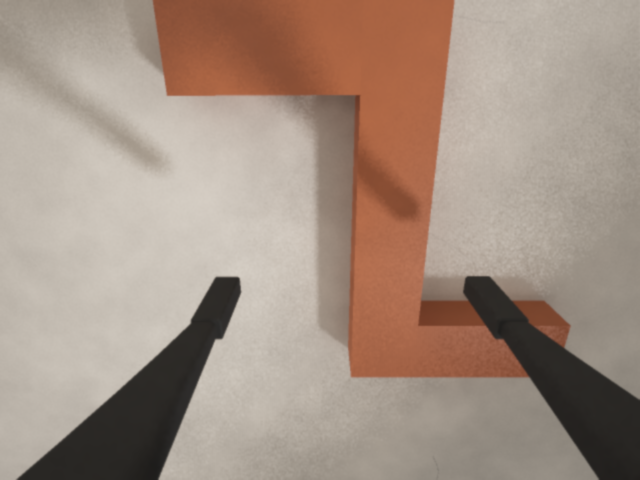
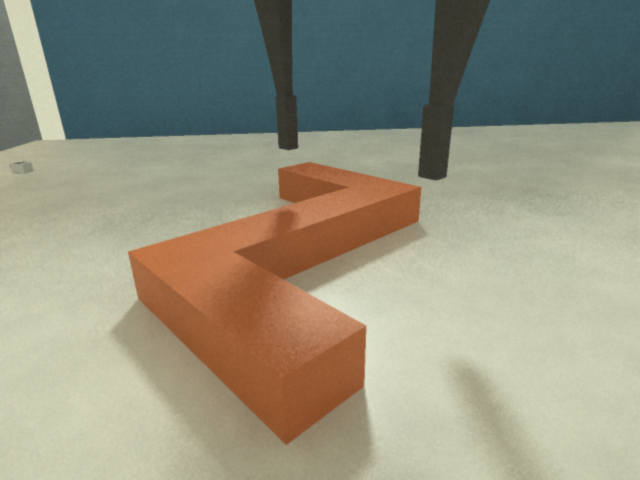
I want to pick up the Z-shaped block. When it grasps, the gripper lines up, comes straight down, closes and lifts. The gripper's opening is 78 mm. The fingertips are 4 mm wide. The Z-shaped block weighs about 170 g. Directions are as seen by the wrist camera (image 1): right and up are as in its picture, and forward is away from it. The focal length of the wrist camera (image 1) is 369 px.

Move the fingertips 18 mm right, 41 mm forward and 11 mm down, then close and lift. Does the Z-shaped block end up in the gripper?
Yes.

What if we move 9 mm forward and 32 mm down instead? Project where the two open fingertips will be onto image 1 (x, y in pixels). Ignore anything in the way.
[246, 367] and [454, 367]
